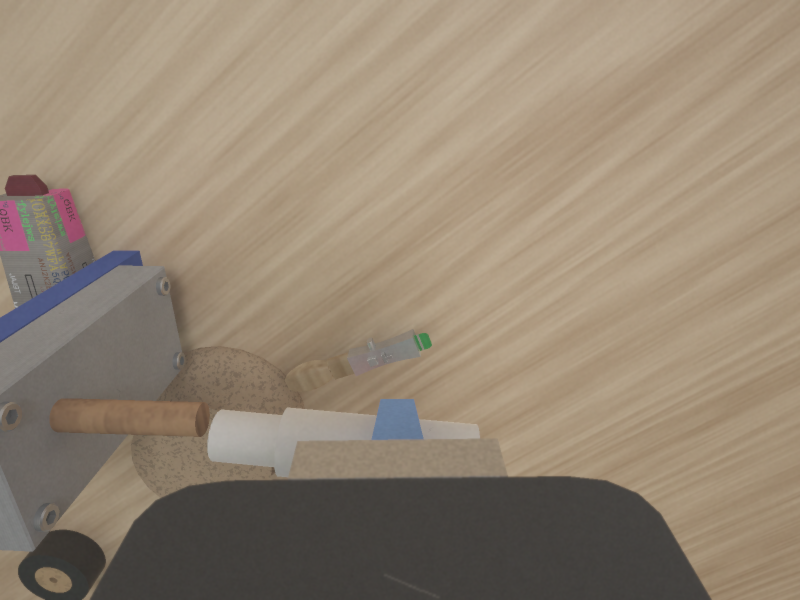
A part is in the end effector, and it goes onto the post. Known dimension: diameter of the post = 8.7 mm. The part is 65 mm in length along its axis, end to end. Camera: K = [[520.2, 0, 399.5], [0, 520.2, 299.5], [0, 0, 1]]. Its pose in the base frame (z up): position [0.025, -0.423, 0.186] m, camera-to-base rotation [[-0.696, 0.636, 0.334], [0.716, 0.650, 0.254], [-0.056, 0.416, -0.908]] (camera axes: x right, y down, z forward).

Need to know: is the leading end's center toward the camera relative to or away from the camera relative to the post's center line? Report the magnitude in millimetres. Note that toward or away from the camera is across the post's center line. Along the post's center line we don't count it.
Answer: toward, 0.2 mm

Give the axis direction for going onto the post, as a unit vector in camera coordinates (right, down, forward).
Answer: [-1.00, -0.02, 0.05]

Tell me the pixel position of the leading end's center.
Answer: (216, 435)

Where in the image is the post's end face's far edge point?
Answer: (209, 419)

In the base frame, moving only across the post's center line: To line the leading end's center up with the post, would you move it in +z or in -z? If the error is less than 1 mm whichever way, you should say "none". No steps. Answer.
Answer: -z

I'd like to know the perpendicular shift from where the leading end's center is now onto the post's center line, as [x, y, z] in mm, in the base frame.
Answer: [-2.0, -2.0, -2.5]

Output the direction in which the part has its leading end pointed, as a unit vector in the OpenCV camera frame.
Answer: [-1.00, -0.09, 0.02]

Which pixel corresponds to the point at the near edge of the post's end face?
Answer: (195, 418)

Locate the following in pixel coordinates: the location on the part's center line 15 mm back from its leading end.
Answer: (275, 440)

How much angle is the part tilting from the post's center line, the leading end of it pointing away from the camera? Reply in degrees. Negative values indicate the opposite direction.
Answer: -3

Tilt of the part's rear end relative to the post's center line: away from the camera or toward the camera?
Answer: away

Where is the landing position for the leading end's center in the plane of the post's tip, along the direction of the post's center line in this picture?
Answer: (200, 434)

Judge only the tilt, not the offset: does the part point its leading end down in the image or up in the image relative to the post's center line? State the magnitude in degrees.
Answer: up, 4°

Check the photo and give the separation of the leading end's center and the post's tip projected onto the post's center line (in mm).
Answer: 4.2 mm

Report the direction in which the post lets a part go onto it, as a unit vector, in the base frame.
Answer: [0.70, -0.71, 0.00]

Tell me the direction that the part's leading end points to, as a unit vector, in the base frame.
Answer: [0.64, -0.77, 0.00]

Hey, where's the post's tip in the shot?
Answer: (202, 419)

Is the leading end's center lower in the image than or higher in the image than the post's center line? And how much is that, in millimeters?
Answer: lower, 3.7 mm

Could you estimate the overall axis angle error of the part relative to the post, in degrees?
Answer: 5°
